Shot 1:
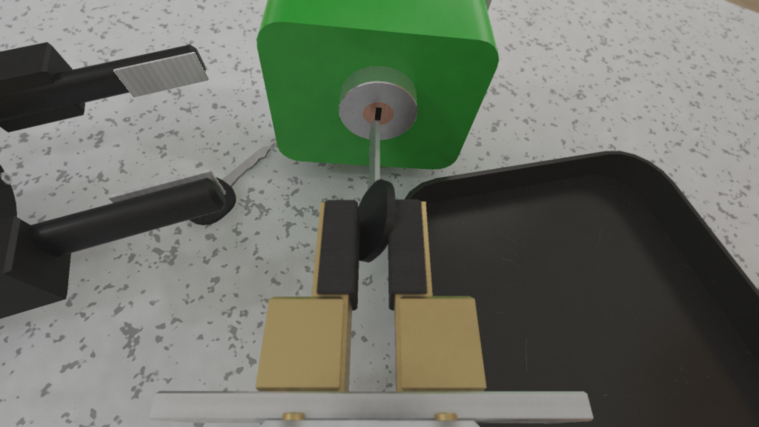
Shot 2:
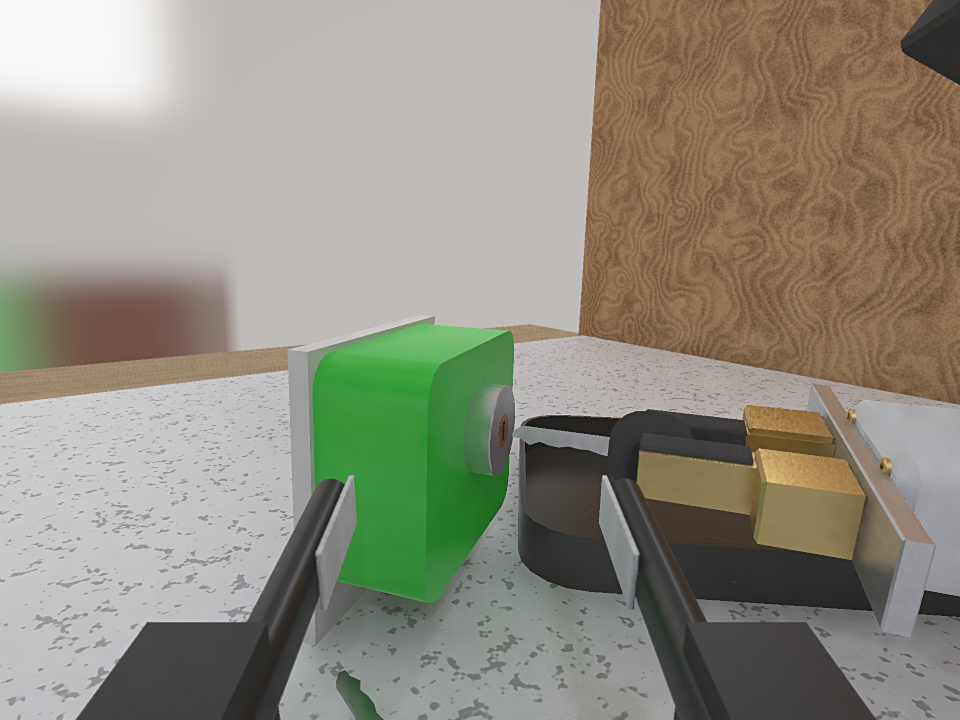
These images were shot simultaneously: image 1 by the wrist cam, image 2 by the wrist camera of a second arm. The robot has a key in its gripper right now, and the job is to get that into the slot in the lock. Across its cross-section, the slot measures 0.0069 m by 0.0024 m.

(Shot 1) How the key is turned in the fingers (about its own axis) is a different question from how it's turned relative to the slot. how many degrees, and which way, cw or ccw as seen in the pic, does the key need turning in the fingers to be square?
27° ccw

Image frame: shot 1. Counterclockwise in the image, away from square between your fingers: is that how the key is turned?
No

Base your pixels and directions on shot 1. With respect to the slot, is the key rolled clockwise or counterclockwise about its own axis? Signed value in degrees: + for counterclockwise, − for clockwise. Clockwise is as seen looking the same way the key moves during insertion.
-21

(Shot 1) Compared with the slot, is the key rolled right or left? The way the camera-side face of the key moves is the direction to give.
Right

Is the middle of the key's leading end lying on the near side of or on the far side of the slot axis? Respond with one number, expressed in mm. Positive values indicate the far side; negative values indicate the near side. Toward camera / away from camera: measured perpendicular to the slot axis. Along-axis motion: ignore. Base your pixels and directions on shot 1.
0.0
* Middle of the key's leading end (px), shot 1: [374, 121]
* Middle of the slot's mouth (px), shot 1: [378, 114]
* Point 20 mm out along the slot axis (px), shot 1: [378, 152]
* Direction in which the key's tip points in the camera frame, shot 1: [0.00, -0.86, 0.51]
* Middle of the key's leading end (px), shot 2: [513, 434]
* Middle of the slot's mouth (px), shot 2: [503, 430]
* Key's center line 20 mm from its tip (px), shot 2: [571, 442]
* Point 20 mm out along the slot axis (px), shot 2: [560, 438]
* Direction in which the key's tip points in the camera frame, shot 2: [-0.95, -0.09, 0.31]
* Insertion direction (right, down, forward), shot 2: [-0.95, -0.09, 0.31]
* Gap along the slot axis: 3.9 mm
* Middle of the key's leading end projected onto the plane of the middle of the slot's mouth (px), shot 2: [502, 432]
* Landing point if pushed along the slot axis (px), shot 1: [374, 114]

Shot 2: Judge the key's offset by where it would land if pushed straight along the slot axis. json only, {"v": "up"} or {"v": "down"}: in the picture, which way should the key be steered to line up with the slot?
{"v": "up"}

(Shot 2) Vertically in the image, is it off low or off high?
Low
